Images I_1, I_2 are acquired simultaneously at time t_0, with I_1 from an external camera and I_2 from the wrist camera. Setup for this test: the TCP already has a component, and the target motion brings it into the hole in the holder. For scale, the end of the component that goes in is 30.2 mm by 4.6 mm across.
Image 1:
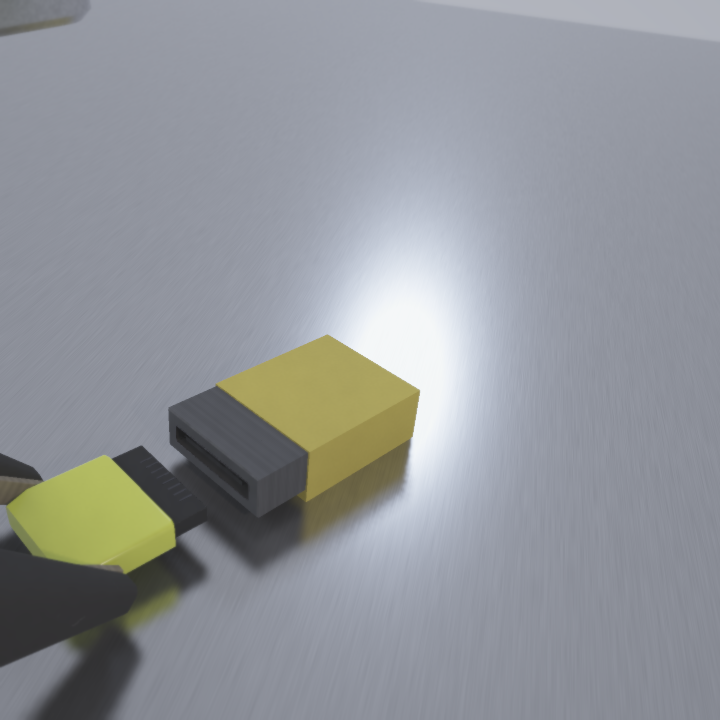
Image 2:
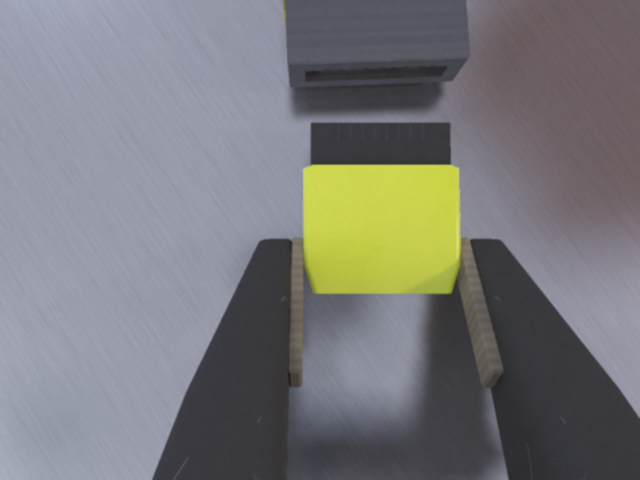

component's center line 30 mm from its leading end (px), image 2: (380, 261)
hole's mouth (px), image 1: (210, 461)
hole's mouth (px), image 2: (375, 73)
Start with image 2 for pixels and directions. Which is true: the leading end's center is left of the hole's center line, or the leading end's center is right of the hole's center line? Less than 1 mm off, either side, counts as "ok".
ok
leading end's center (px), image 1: (173, 481)
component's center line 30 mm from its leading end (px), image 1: (62, 536)
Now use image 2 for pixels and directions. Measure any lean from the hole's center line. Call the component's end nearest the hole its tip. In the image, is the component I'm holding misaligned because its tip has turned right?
Yes
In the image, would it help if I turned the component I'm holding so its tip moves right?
No
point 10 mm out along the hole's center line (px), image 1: (179, 477)
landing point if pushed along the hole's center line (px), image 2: (376, 73)
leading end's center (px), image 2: (379, 125)
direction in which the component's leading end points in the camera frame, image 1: [0.72, -0.34, 0.60]
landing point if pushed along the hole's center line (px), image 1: (211, 461)
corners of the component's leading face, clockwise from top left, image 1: (141, 444), (207, 507), (208, 520), (143, 457)
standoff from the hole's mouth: 11.8 mm
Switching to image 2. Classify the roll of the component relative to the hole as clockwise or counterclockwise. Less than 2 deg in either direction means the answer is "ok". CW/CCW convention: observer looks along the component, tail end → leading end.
ok
